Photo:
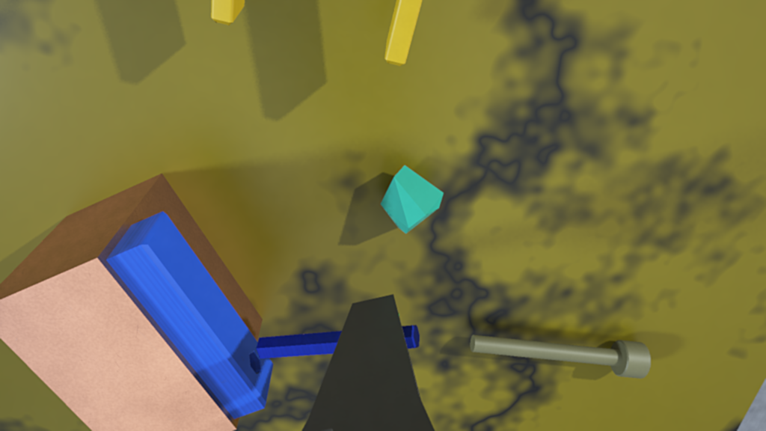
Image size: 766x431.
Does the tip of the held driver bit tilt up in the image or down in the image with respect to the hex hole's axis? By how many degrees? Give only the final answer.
up, 14.4°
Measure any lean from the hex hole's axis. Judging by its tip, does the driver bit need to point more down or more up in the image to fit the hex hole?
down
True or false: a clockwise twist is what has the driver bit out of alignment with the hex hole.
True
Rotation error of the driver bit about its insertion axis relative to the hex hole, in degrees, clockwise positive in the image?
+11.5
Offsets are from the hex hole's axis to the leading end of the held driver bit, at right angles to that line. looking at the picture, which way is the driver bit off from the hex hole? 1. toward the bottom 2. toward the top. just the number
2
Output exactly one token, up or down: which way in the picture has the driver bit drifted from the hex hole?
up
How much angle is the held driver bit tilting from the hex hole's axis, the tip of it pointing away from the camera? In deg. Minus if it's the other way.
8.0
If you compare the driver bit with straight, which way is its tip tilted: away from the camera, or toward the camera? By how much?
Away from the camera, 8.0 degrees
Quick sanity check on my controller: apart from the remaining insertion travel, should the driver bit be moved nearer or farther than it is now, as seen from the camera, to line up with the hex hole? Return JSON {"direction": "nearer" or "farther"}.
{"direction": "farther"}
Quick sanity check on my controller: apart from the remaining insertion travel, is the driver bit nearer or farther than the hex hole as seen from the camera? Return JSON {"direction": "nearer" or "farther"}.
{"direction": "nearer"}
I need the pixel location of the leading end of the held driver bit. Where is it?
(261,347)
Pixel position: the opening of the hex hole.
(255,362)
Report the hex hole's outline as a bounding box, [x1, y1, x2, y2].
[249, 351, 261, 373]
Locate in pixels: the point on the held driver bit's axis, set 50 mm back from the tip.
(415,336)
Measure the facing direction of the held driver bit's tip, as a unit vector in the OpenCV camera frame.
[-0.94, 0.14, 0.32]
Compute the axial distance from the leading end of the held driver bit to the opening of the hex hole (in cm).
0.74 cm
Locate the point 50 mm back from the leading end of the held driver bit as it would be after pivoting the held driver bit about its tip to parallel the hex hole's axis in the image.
(410,290)
